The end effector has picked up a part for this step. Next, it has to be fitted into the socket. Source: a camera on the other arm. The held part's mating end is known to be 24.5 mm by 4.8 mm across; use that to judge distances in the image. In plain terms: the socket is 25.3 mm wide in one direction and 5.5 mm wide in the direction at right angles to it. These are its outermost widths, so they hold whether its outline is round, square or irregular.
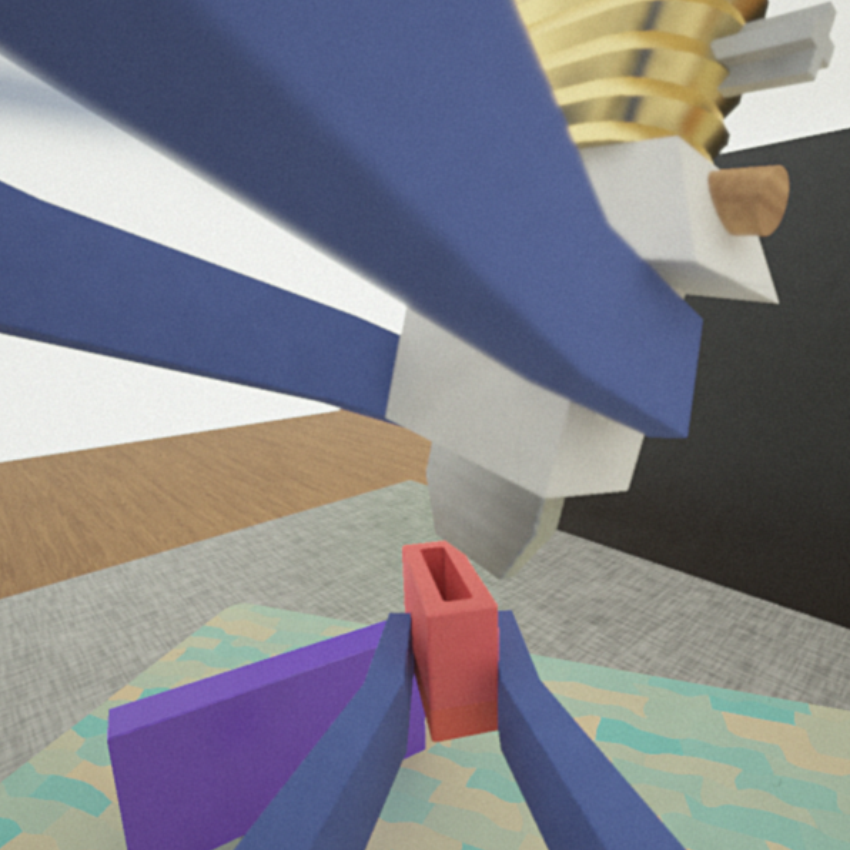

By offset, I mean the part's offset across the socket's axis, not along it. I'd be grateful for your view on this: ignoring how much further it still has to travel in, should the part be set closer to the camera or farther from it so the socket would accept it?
farther
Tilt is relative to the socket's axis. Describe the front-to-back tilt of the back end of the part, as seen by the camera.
Leaning toward the camera
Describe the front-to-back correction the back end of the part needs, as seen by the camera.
Leaning away from the camera
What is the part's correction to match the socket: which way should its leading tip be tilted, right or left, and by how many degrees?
Right, 13 degrees
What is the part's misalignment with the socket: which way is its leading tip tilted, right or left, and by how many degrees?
Left, 13 degrees
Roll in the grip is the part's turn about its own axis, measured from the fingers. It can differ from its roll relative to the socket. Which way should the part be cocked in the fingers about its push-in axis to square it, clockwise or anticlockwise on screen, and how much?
clockwise, 2°
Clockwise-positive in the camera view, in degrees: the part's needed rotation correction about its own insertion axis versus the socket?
27°
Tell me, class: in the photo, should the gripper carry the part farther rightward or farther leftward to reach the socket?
It should carry it farther leftward.
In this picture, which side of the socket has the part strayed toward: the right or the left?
It has strayed toward the right.
